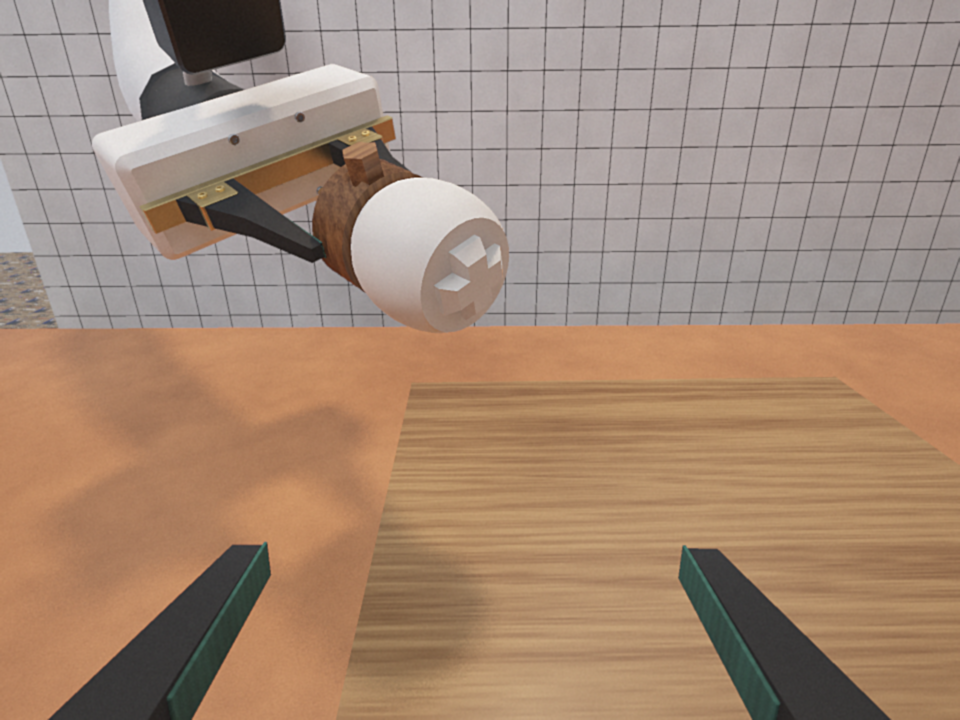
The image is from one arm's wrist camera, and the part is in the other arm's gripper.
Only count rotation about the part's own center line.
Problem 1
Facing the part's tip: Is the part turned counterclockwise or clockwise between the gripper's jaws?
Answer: Counterclockwise
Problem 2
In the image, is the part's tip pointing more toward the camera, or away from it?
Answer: Toward
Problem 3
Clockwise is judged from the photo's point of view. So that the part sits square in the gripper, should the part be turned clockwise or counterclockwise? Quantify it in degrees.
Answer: 5 degrees clockwise
